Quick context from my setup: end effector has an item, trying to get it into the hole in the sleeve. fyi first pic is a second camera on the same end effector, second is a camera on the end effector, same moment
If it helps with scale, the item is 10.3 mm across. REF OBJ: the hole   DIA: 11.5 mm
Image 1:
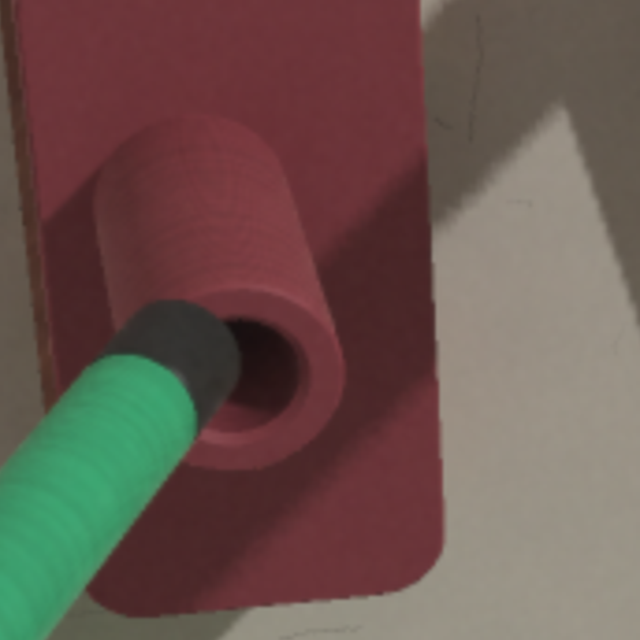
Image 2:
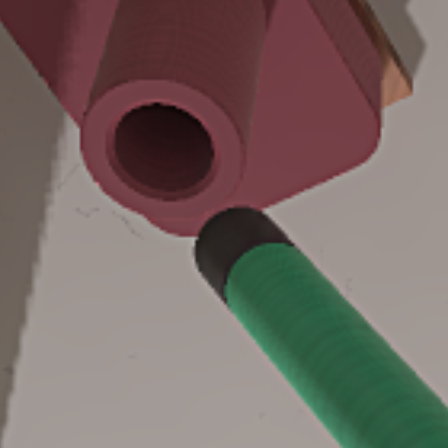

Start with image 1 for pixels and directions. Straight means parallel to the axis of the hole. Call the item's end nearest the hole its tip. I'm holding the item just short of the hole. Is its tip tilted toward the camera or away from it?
Away from the camera.
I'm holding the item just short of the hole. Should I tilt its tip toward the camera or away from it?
Toward the camera.
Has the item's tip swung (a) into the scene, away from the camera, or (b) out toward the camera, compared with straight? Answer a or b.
a
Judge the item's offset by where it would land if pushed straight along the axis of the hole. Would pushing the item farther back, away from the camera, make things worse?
No
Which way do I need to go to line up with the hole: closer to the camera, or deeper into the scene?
Deeper into the scene.
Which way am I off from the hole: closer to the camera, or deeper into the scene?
Closer to the camera.
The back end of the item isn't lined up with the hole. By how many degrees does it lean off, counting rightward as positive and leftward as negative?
-23°
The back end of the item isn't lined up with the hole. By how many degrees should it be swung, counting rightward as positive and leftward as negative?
+23°
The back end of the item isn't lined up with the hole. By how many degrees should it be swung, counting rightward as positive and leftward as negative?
+23°
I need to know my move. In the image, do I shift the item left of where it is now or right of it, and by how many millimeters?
Right of it, 4 mm
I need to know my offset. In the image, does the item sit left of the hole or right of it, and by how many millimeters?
Left of it, 4 mm
